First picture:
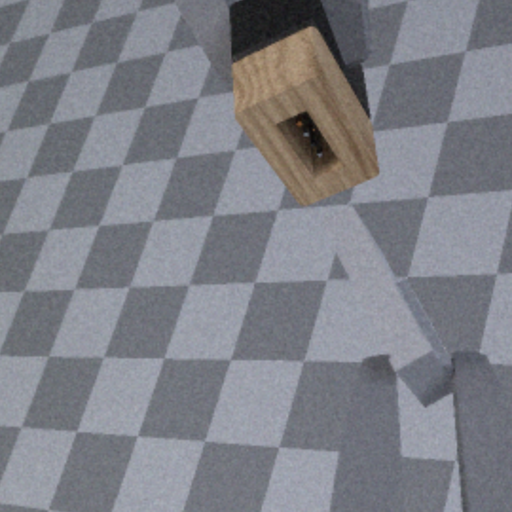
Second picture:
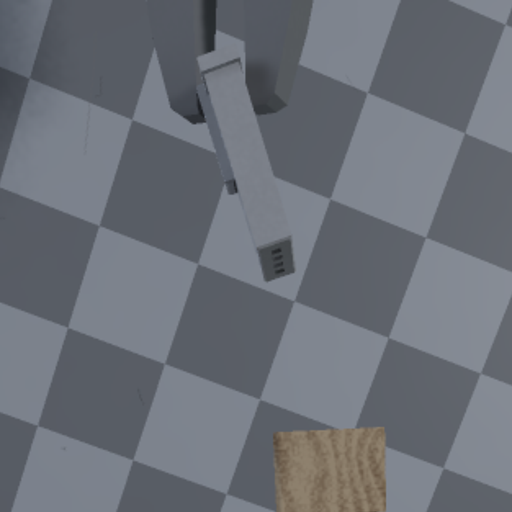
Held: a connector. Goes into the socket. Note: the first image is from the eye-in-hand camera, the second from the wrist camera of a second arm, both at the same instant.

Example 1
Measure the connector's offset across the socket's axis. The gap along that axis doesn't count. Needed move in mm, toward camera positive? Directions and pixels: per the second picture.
-3 mm
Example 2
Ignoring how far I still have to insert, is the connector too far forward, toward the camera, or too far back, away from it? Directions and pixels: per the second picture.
It's too far forward.
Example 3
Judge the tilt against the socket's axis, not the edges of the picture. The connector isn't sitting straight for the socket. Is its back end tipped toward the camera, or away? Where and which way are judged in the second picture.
Away
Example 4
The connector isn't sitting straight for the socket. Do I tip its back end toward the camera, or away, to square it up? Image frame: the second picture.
Toward
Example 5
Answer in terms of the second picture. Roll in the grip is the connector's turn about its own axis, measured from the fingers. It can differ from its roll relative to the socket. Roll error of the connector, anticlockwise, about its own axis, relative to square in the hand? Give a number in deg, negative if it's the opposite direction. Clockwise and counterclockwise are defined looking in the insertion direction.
19
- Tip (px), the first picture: (351, 236)
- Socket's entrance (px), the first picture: (310, 146)
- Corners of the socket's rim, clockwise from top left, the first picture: (275, 124), (306, 110), (343, 167), (313, 179)
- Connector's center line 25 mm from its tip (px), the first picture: (423, 371)
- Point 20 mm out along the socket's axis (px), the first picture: (320, 239)
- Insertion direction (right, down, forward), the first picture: [-0.10, -0.87, 0.49]
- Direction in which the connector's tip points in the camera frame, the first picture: [-0.39, -0.82, 0.41]
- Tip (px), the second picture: (278, 261)
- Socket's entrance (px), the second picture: (323, 430)
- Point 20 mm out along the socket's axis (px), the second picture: (319, 292)
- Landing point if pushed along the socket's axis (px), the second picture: (285, 432)
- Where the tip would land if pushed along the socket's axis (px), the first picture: (336, 121)
